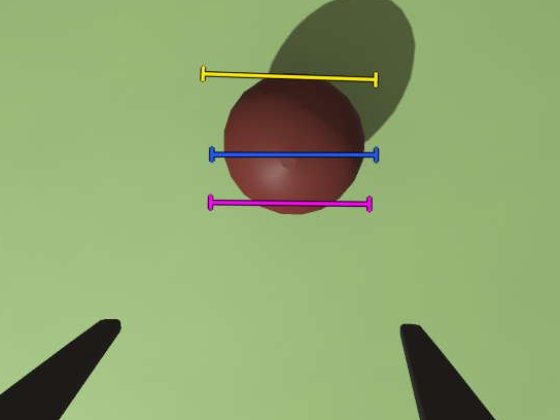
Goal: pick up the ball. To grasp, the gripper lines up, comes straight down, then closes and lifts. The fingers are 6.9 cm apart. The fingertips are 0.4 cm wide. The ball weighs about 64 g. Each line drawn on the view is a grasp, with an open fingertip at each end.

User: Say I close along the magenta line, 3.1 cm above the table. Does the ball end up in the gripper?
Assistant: No
